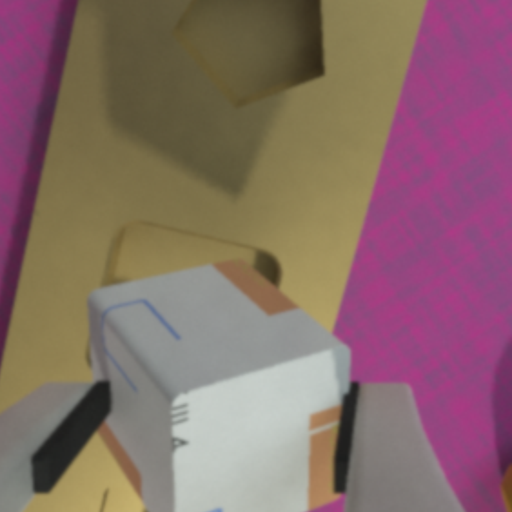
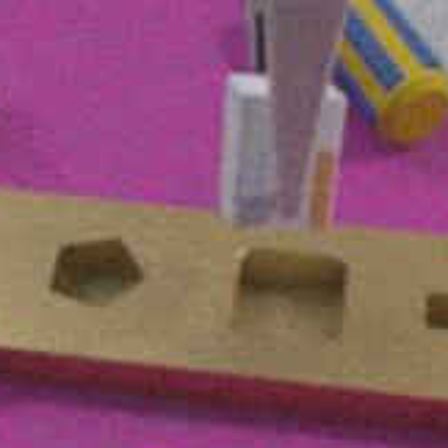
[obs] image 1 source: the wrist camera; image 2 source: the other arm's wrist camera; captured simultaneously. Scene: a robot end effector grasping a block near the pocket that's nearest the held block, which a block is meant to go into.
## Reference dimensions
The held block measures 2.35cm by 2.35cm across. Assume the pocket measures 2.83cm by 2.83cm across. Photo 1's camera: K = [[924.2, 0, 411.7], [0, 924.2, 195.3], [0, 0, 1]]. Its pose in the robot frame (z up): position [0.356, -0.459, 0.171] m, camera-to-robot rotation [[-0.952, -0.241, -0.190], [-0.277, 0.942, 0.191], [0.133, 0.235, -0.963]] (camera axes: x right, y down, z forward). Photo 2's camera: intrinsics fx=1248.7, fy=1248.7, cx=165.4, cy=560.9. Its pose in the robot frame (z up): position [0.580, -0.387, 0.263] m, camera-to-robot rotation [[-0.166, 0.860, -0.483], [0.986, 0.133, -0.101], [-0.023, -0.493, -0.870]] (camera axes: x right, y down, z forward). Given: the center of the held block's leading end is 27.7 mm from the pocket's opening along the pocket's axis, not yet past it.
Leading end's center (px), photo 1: [172, 345]
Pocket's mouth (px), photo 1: [184, 314]
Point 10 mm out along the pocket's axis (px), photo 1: [177, 335]
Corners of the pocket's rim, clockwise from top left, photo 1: [120, 219], [283, 257], [244, 402], [85, 370]
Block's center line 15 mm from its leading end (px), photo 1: [216, 395]
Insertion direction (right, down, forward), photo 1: [-0.13, -0.23, 0.96]
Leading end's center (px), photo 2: [272, 213]
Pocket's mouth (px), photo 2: [288, 293]
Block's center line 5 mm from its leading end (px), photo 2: [274, 192]
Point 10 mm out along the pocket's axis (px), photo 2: [291, 266]
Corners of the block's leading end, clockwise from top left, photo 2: [216, 198], [309, 201], [330, 229], [231, 226]
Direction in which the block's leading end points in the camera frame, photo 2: [-0.06, 0.85, 0.52]
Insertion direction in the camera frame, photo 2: [0.02, 0.49, 0.87]
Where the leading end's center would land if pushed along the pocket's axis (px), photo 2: [266, 291]
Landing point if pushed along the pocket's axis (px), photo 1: [191, 283]
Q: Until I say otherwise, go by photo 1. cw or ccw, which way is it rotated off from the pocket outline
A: ccw
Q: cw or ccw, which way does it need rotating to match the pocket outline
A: cw
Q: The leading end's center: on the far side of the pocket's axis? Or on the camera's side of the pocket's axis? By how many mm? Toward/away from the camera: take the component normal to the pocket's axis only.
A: 5.7 mm to the camera's side
